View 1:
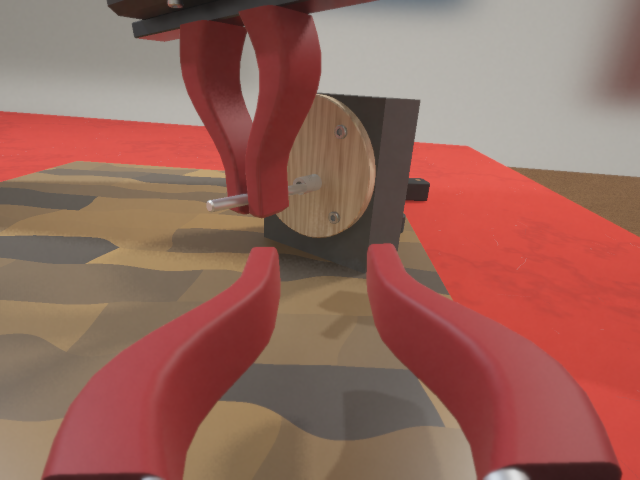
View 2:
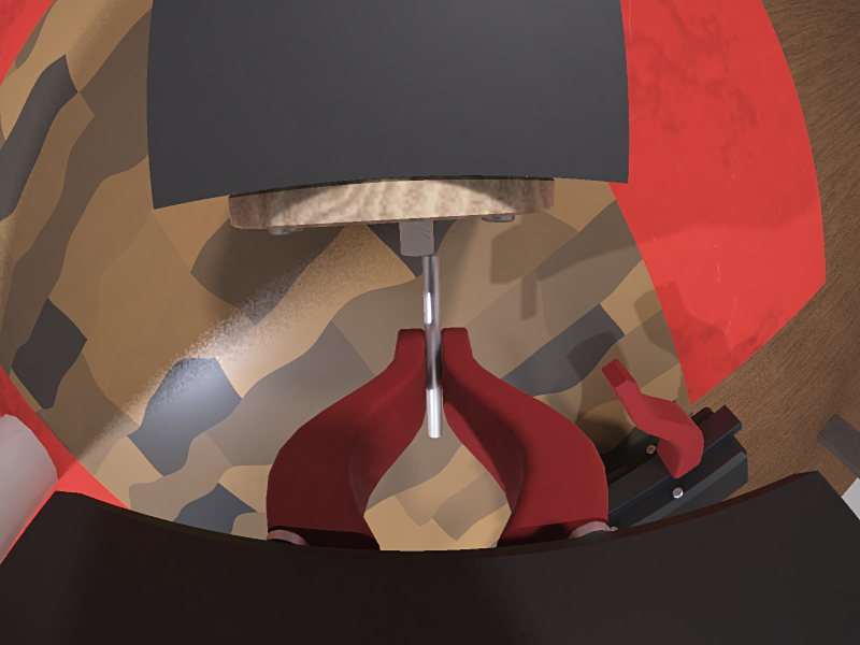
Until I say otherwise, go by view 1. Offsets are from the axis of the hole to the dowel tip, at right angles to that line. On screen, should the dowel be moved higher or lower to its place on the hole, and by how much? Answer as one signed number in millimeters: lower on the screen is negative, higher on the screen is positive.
+1.3 mm

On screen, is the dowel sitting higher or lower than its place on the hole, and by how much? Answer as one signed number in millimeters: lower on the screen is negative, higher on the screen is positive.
-1.3 mm

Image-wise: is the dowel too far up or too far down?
Too far down

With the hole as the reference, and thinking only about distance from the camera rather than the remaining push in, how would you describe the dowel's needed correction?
Further from the camera

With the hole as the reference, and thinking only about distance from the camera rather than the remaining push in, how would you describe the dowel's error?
Closer to the camera than the target

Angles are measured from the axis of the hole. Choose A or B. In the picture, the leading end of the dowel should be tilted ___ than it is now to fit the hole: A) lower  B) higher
B

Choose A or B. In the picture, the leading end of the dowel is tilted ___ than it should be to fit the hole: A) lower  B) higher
A

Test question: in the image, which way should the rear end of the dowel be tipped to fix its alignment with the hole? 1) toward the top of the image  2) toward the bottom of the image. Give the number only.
2
